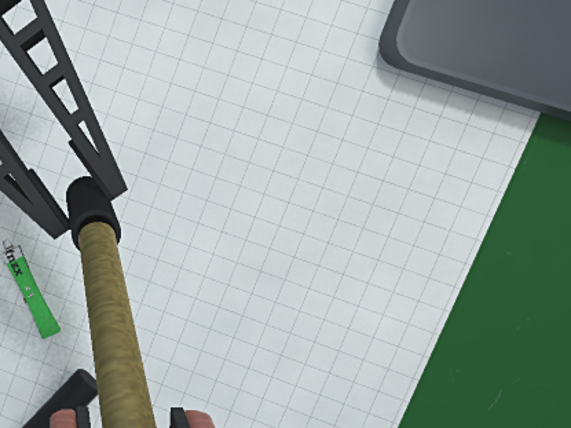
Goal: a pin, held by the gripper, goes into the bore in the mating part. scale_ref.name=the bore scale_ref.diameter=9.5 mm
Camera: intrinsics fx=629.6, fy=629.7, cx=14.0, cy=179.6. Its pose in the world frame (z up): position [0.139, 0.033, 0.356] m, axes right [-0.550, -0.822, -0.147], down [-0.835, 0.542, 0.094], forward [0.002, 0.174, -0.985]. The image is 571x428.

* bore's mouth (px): (96, 233)
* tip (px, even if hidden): (96, 235)
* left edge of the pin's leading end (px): (82, 238)
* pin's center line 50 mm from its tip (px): (123, 393)
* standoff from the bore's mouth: 8 mm
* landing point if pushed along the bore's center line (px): (93, 224)
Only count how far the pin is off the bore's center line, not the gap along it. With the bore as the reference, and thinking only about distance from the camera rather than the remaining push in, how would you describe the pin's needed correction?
Further from the camera
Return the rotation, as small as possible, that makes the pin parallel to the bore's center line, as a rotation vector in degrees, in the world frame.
[7, 13, 1]
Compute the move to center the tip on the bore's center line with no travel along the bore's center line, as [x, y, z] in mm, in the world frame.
[-2.5, 0.8, -0.5]
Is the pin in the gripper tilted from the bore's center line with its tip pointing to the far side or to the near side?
near side
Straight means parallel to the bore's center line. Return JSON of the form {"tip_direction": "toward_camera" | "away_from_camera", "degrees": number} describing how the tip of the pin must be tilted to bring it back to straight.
{"tip_direction": "away_from_camera", "degrees": 15}
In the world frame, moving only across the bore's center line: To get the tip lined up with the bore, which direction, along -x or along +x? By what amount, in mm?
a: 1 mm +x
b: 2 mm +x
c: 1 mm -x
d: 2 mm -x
d
